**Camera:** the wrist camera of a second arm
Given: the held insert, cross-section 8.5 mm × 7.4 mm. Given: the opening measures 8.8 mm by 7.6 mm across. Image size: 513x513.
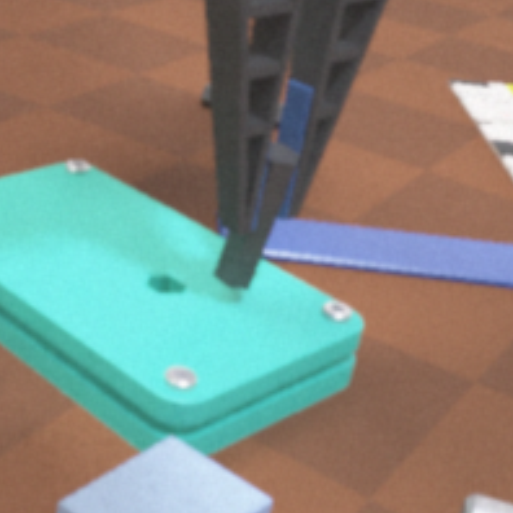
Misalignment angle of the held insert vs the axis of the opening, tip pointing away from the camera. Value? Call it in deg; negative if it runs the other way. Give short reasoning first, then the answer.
If it were straight, the held insert would be seen about 63° from end-on
It's seen about 59° from end-on
Its top leans 63 - 59 = 4° closer to the camera, so its tip points farther from the camera
Final answer: 4

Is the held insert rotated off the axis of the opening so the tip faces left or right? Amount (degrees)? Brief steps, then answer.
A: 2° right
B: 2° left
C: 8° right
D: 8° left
Tip at [233, 277]
20 mm back along its center line: [265, 190]
If it were straight, that would be at [250, 183]
The difference has a component of 15.1 px right
At about 5.5 px/mm, that's 15.1 / 5.5 = 2.7 mm
Its top leans asin(2.7 / 20) = 8° that way, so its tip points left
Final answer: D

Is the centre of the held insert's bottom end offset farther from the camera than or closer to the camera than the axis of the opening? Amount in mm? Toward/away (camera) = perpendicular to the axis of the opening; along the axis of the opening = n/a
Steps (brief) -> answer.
Tip at [233, 277], opening at [166, 283]
Gap along the axis ≈ 5.0 mm
Pushed straight in, it lands at [229, 299]
Its miss has a component of 4.4 px closer to the camera
Scale that way ≈ 2.43 px/mm
Offset = 4.4 / 2.43 = 1.8 mm
Final answer: Closer, 1.8 mm

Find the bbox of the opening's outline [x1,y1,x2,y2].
[145, 274, 186, 293]

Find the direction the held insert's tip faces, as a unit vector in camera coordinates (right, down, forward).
[-0.21, 0.85, 0.48]

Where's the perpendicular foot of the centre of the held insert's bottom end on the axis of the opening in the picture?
[169, 261]

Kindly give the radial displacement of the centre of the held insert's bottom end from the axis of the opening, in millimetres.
12.7 mm
